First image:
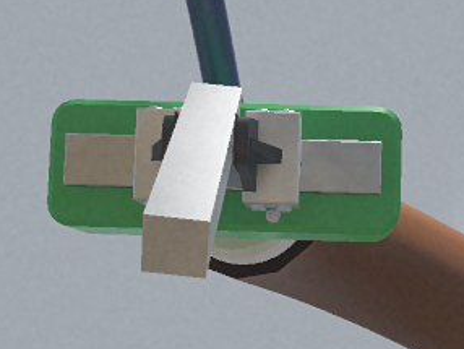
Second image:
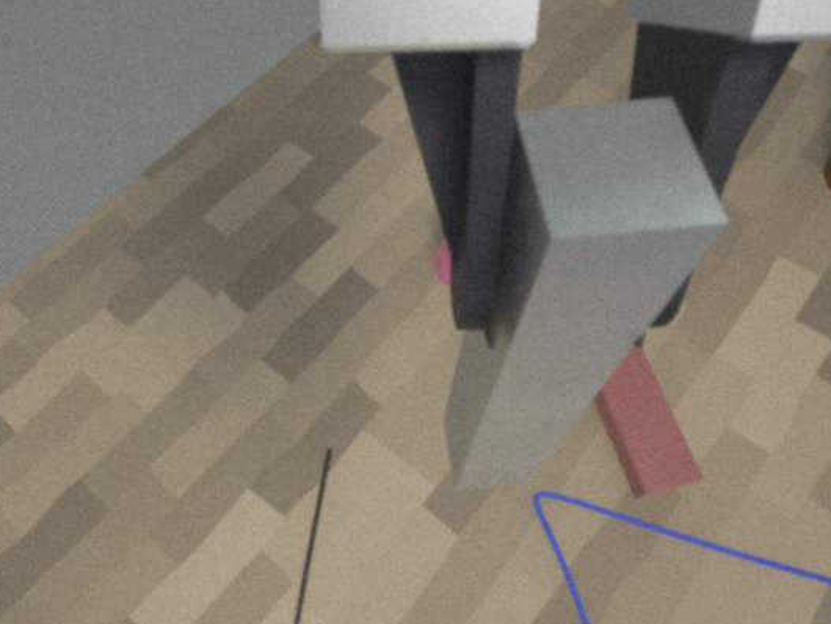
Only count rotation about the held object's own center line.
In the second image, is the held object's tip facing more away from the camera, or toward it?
Away
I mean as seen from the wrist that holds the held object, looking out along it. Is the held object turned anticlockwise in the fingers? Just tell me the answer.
Yes
